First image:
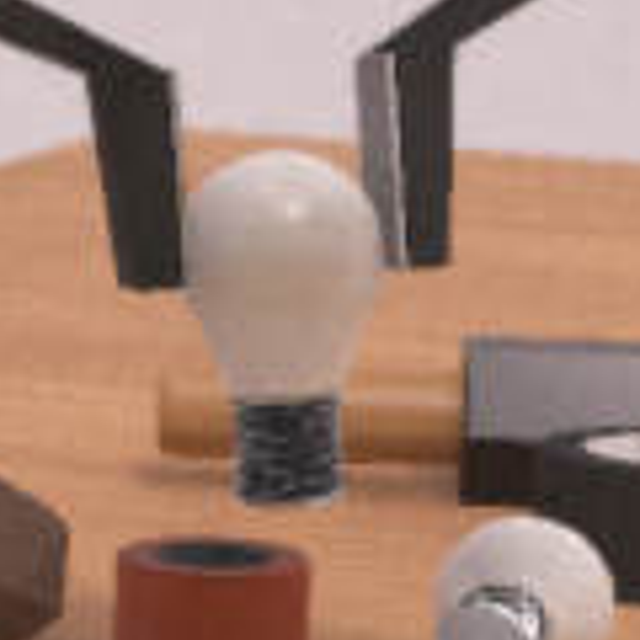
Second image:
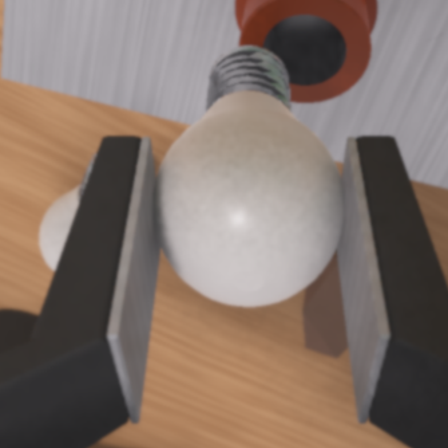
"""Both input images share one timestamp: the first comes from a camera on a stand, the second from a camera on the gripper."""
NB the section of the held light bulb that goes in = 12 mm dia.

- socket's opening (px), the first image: (213,555)
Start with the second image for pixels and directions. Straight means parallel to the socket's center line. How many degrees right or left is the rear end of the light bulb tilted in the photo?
4.9° right.
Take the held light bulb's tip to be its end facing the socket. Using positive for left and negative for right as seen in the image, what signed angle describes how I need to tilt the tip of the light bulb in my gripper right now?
-4.9°
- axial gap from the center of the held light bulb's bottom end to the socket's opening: 5.9 mm
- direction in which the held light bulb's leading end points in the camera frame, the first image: [0.07, 0.97, 0.24]
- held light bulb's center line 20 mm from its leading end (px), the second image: (248,169)
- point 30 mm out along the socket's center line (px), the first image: (224,271)
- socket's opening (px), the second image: (304,51)
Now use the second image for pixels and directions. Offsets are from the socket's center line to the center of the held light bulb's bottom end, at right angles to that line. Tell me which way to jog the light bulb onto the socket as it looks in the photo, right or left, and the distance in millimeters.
Right, 8.1 millimeters
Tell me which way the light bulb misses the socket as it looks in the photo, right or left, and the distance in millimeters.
Left, 8.1 millimeters
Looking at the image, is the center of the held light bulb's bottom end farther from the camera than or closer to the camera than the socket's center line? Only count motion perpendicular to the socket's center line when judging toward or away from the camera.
farther
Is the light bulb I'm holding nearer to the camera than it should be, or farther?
It's farther than it should be.
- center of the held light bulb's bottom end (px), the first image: (290,497)
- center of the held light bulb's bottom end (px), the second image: (248,77)
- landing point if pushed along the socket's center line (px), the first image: (287,552)
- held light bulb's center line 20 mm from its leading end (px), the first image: (282,309)
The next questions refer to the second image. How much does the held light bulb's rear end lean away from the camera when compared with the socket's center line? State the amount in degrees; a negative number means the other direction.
-1.3
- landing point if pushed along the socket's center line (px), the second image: (251,56)
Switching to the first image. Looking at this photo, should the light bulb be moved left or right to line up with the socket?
It should be moved left.
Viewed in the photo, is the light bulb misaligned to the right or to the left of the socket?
Right
